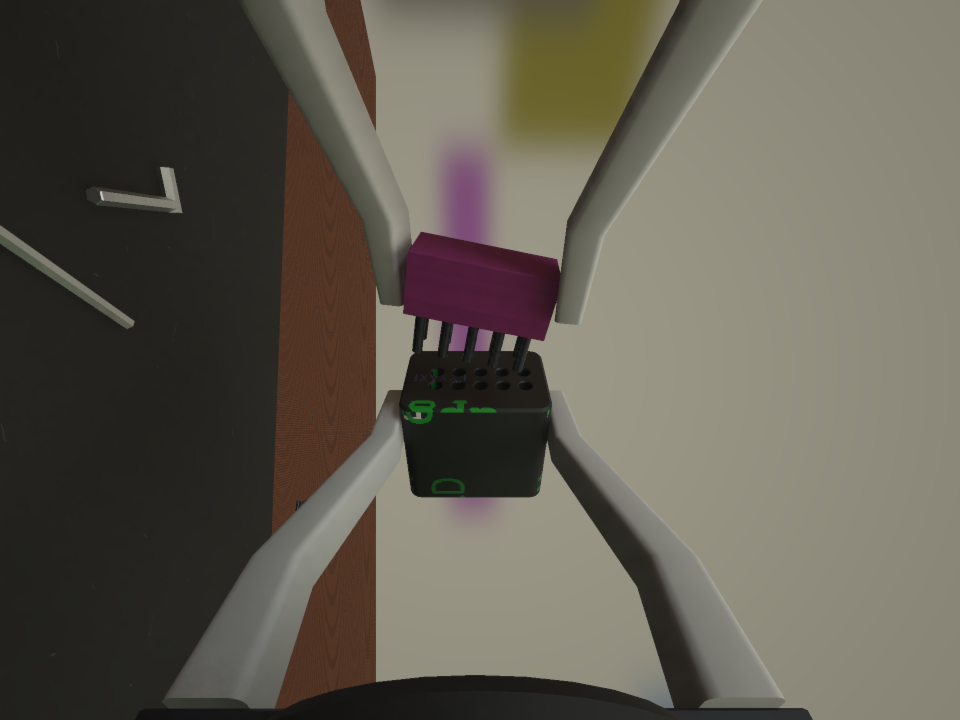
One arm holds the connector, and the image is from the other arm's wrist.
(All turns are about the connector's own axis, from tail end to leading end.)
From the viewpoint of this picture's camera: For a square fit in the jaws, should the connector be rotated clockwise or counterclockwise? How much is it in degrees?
clockwise, 8°
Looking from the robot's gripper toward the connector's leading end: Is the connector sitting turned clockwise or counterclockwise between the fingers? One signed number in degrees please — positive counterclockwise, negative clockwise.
8
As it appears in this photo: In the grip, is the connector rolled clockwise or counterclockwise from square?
counterclockwise
